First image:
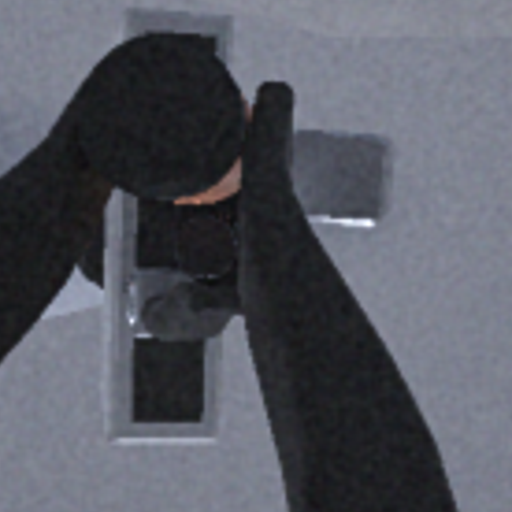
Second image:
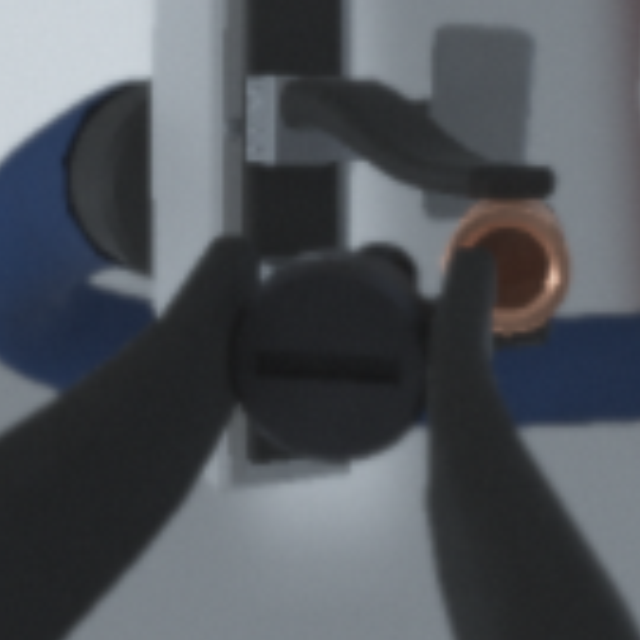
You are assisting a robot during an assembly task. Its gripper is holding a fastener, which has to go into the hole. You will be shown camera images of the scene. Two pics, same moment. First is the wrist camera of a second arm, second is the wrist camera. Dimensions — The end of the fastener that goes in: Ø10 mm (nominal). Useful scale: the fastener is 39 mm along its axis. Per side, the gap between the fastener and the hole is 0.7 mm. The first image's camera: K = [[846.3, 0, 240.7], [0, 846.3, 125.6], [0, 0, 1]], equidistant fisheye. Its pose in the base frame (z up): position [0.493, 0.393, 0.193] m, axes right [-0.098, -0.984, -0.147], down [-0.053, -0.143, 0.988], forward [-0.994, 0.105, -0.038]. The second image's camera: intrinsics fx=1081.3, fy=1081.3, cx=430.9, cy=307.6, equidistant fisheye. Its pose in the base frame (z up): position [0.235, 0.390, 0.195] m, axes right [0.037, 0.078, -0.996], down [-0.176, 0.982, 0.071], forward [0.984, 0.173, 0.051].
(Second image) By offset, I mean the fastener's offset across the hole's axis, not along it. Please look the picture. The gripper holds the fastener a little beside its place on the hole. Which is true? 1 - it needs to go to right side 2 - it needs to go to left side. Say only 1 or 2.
1
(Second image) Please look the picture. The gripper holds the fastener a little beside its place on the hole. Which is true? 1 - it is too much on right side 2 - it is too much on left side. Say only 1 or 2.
2
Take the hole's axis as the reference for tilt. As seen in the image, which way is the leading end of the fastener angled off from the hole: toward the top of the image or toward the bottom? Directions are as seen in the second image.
top
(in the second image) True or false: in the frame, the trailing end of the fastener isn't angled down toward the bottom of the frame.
False
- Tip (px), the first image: (205, 247)
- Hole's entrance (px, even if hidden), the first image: (200, 141)
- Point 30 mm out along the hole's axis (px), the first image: (224, 156)
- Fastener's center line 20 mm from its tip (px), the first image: (215, 241)
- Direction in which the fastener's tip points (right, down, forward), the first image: [-0.05, -0.09, -0.99]
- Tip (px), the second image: (381, 279)
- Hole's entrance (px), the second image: (507, 270)
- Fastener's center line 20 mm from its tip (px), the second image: (358, 317)
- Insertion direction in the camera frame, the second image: [0.09, -0.18, 0.98]
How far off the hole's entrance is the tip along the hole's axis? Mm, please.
Hard to tell at this size: about 4 to 20 mm. A closer look would settle it.
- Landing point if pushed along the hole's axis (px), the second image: (393, 266)
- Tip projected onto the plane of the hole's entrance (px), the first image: (194, 250)
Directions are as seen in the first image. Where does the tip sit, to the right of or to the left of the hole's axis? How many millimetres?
0.8 mm left
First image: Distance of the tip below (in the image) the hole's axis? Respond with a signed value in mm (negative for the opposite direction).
15.2
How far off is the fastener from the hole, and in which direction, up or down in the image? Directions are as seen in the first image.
15.2 mm down
